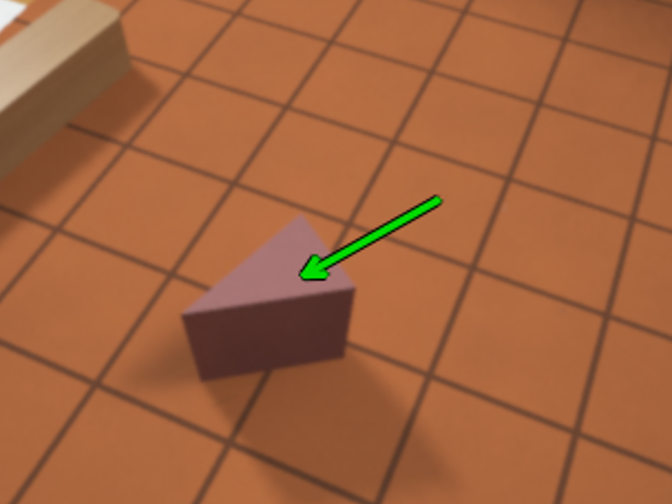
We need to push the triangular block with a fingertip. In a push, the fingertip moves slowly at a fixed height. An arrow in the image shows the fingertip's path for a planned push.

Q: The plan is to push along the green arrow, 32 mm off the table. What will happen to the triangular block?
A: It slides along with almost no turn.
